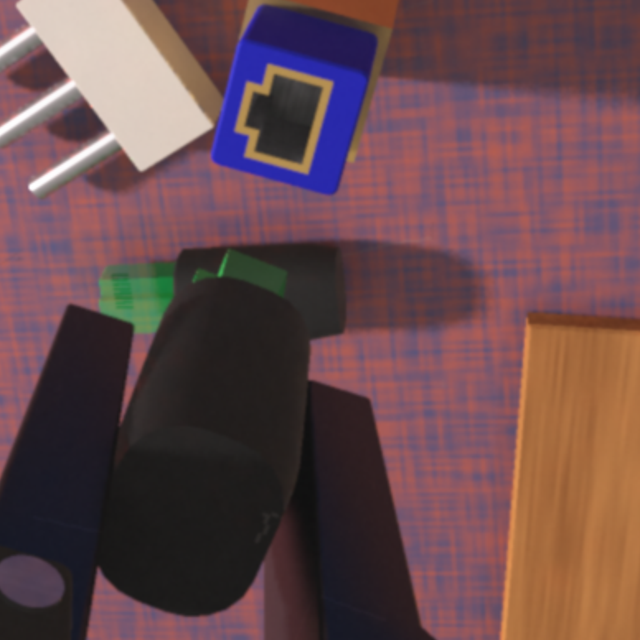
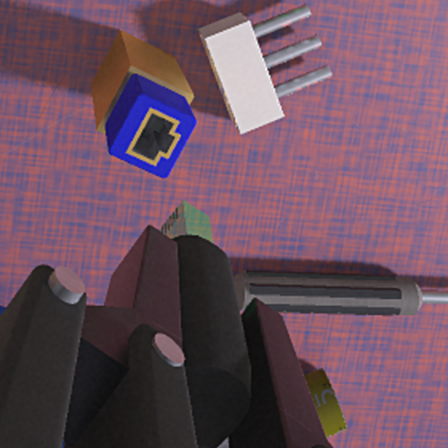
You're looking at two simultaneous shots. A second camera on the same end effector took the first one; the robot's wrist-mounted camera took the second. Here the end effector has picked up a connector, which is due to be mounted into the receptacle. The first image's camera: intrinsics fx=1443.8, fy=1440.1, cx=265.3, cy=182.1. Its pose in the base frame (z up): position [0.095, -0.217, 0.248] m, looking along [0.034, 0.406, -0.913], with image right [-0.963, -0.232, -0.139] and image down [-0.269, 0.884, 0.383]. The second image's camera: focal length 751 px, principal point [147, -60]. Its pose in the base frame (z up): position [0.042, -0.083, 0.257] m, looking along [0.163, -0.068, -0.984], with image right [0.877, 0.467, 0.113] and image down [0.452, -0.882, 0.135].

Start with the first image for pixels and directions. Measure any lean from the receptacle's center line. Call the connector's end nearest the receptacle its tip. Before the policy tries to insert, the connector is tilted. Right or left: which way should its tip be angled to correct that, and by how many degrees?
Right, 2 degrees

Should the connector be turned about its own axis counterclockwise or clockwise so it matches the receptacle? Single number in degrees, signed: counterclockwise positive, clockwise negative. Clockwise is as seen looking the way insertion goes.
7

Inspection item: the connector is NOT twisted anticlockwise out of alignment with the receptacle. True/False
True

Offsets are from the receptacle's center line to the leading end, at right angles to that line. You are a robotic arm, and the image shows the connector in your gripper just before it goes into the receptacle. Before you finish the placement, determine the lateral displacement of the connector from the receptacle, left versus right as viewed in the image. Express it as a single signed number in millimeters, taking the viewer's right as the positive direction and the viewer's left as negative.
+1.9 mm

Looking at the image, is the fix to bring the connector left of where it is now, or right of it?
The fix is to bring it left.

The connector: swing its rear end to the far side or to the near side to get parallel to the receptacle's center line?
Far side

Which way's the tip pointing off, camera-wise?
Away from the camera.

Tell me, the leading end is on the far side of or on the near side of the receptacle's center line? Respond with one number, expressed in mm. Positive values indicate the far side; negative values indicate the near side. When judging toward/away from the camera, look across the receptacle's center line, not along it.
1.3
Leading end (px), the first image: [238, 306]
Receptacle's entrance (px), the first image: [288, 119]
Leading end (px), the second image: [179, 228]
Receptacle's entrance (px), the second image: [152, 136]
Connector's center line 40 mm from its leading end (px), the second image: [194, 382]
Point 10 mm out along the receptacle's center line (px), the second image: [157, 151]
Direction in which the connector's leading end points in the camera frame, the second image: [-0.02, -0.22, 0.97]
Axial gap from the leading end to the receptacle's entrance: 52.9 mm
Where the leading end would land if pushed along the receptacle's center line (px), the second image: [149, 129]
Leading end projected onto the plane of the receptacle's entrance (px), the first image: [297, 132]
